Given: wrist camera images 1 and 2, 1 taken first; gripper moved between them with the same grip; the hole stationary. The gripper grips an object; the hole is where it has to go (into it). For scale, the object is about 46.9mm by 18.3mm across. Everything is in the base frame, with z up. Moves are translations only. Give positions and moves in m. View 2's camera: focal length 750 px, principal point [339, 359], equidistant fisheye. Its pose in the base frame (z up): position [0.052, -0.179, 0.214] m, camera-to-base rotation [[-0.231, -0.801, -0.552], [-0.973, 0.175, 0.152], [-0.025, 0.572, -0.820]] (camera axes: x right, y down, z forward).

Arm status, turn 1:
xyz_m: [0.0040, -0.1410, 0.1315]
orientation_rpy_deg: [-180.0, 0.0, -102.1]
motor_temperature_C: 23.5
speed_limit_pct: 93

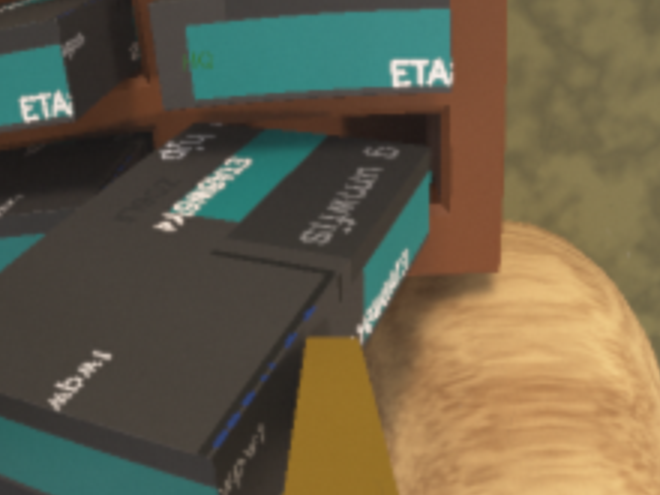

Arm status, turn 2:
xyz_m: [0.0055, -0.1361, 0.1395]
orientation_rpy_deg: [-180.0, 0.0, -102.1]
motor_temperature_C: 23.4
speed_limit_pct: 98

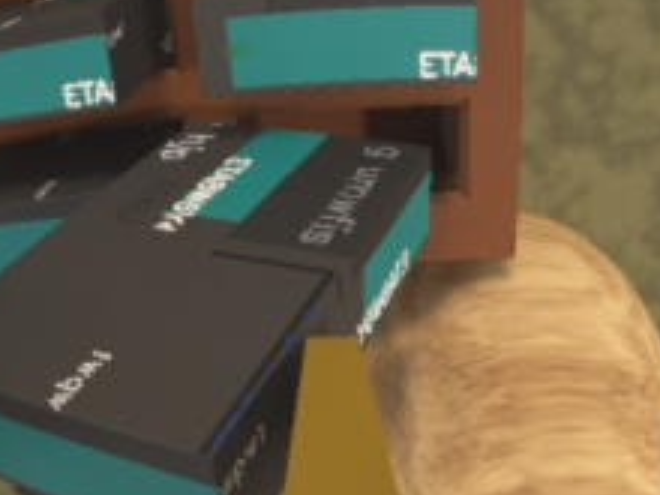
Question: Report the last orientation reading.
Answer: [-180.0, 0.0, -102.1]
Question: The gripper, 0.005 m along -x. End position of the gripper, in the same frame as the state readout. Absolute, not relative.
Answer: [0.0005, -0.1361, 0.1395]
